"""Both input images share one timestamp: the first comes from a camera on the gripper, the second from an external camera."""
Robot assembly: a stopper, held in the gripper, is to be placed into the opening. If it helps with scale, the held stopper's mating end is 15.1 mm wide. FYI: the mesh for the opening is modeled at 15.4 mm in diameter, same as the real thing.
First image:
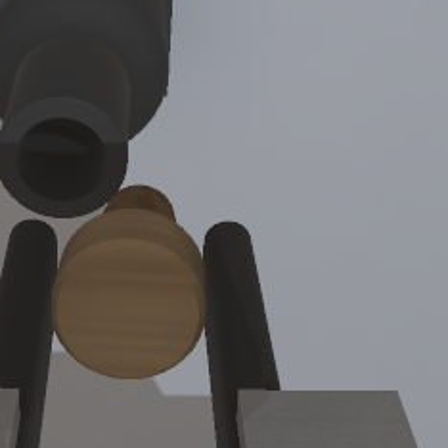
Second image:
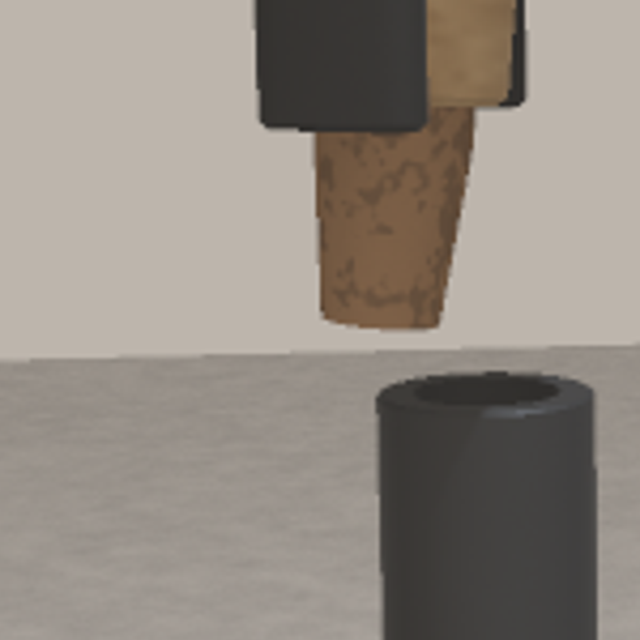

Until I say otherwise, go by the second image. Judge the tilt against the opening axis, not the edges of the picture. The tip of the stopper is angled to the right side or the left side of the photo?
It is angled to the left side.
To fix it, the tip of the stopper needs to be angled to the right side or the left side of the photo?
It needs to be angled to the right side.
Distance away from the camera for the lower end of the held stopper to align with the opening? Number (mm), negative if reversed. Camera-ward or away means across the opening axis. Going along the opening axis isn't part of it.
+10
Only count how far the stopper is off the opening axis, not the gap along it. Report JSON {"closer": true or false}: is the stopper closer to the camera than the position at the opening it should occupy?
{"closer": true}
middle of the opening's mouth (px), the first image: (61, 160)
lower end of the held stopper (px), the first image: (139, 217)
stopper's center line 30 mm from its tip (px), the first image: (129, 298)
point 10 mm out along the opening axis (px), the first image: (57, 185)
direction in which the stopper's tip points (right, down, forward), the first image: [0.04, -0.34, 0.94]
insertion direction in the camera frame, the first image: [-0.01, -0.41, 0.91]
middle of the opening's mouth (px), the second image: (486, 391)
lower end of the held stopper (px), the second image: (380, 320)
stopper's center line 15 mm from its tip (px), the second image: (391, 167)
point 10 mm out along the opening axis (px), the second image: (484, 295)
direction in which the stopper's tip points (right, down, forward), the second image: [-0.10, 0.98, 0.17]
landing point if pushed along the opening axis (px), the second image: (383, 413)
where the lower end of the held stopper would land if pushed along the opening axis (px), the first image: (139, 193)
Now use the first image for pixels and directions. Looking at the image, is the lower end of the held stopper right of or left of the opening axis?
right
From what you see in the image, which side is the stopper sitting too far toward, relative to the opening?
The right
